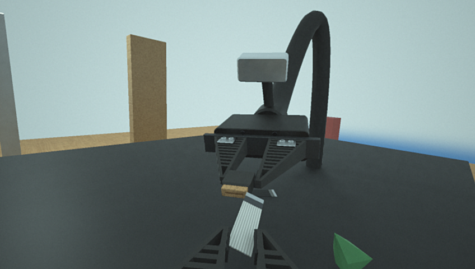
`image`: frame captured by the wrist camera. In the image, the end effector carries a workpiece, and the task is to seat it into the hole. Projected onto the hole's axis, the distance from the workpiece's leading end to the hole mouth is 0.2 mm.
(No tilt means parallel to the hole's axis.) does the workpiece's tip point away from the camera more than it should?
yes

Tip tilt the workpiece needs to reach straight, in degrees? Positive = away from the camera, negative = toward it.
-4°

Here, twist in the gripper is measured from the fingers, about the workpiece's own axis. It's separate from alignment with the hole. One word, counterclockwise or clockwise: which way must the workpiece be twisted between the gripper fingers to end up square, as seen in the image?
counterclockwise

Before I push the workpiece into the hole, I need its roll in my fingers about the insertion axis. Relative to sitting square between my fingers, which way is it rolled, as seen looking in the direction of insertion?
Clockwise

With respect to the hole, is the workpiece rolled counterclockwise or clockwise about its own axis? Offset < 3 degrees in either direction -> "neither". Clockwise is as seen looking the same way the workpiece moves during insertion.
Clockwise

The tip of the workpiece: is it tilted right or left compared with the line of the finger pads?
Right

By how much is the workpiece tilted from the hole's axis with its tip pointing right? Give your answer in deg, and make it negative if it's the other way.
-1

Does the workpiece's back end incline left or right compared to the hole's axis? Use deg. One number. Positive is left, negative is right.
-1

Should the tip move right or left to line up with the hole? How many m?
Left, 0.0138 m

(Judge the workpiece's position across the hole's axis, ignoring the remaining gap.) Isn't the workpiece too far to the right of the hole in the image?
Yes

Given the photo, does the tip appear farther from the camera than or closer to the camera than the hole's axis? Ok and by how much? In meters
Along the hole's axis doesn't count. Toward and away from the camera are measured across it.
Closer, 0.0053 m

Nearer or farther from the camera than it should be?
nearer
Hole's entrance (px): (233, 193)
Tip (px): (255, 196)
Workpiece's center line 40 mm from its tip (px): (241, 241)
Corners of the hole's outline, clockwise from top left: (224, 191), (242, 193), (242, 195), (224, 193)
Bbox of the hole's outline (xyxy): [224, 191, 242, 195]
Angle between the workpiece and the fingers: 11 degrees
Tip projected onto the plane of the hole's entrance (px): (255, 196)
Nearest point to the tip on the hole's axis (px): (233, 193)
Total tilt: 4 degrees
